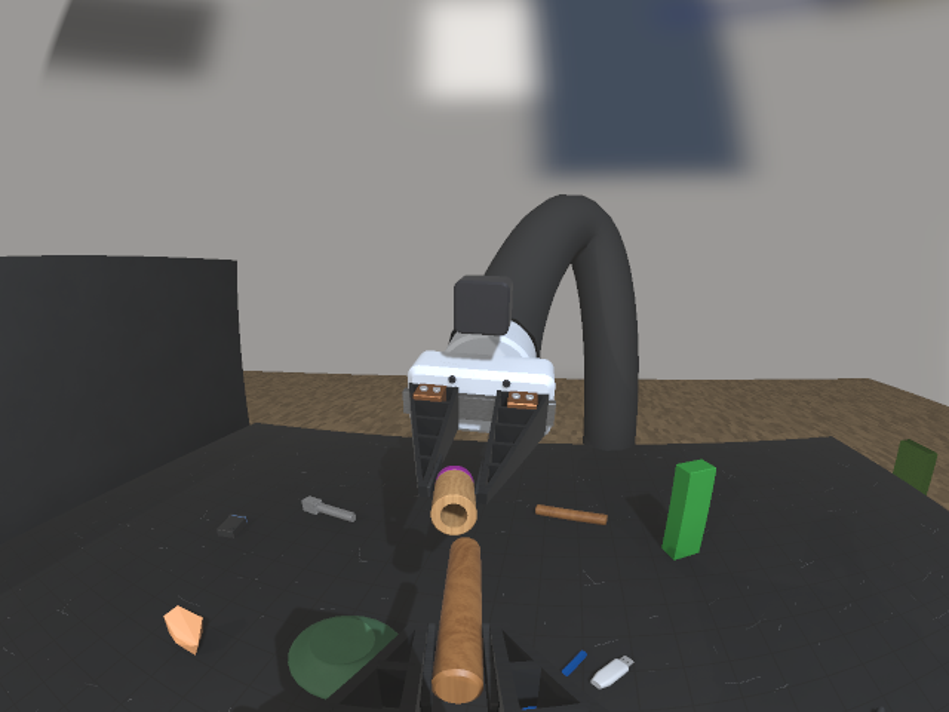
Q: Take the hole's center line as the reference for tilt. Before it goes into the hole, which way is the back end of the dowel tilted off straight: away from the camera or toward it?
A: The back end is tilted 5° toward the camera.
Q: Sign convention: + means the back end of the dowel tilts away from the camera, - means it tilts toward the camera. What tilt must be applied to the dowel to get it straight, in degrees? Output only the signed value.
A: +5
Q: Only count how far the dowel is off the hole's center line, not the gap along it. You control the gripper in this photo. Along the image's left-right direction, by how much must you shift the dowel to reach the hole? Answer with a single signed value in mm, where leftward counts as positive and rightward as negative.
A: +4.2 mm
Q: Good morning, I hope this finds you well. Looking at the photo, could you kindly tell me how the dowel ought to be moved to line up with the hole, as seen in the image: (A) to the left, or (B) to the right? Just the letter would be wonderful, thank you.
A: A
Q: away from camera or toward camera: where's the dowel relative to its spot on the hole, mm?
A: away from camera, 1.6 mm
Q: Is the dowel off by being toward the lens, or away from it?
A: Away from the lens, 1.6 mm.
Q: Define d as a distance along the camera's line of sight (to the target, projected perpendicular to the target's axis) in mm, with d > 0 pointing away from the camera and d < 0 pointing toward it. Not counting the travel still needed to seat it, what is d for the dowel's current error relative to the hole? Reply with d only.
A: 1.6
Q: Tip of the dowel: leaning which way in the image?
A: Right
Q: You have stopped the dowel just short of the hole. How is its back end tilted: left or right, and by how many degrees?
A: Left, 2°
